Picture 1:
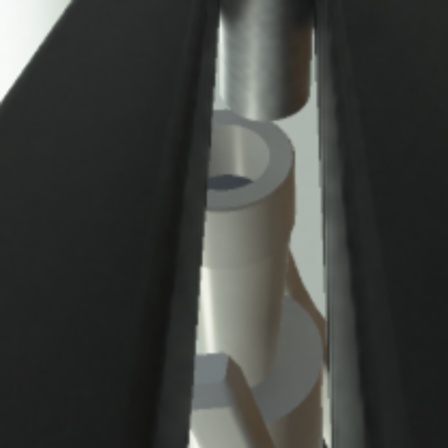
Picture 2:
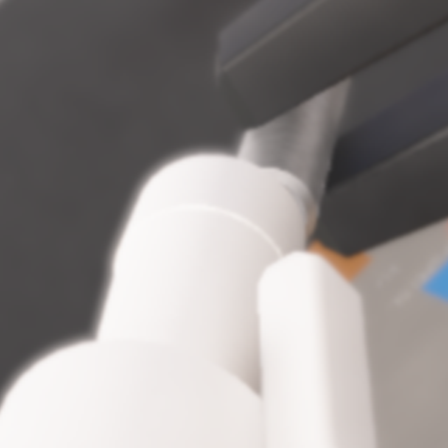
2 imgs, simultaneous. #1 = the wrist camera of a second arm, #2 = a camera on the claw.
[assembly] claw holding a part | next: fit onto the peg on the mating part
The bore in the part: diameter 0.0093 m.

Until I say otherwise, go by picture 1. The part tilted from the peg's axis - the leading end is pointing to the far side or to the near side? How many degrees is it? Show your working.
Leading end at (223, 156)
30 mm back along its center line: (231, 346)
If it were straight, that would be at (225, 346)
The difference has a component of 0.6 px to the far side
At about 7.22 px/mm, that's 0.6 / 7.22 = 0.1 mm
Its rear end leans asin(0.1 / 30) = 0° that way
Answer: 0°
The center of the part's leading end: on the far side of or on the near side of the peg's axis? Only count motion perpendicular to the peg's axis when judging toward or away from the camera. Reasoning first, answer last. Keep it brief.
Picture 1: leading end at (223, 156), peg at (265, 96)
Picture 2: leading end at (220, 229), peg at (267, 214)
Let g be the gap along the axis, d the offset away from picture 1's camera, and s the offset to the right in picture 1
s ≈ -4.1 mm
In picture 1 it looks 6.0 mm out along the axis: 0.74 g - 0.67 d - 0.01 s = 6.0
In picture 2 it looks 2.4 mm out along the axis: 0.5 g + 0.62 d + 0.61 s = 2.4
Solving: g = 8.8 mm, d = 0.8 mm
Answer: far side
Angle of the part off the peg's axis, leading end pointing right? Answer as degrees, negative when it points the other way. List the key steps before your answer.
Leading end at (223, 156)
30 mm back along its center line: (231, 346)
If it were straight, that would be at (225, 346)
The difference has a component of 6.7 px right
At about 8.88 px/mm, that's 6.7 / 8.88 = 0.8 mm
Its rear end leans asin(0.8 / 30) = 2° that way, so its leading end points left
Answer: -2
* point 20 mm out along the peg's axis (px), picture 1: (263, 238)
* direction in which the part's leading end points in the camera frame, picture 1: [0.01, -0.79, -0.62]
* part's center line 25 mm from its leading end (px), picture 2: (162, 413)
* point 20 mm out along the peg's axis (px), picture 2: (230, 339)
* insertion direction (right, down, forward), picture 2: [0.22, -0.33, 0.92]
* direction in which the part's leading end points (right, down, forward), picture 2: [0.21, -0.35, 0.91]
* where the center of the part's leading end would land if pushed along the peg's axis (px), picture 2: (237, 181)
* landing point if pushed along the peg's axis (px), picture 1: (222, 91)
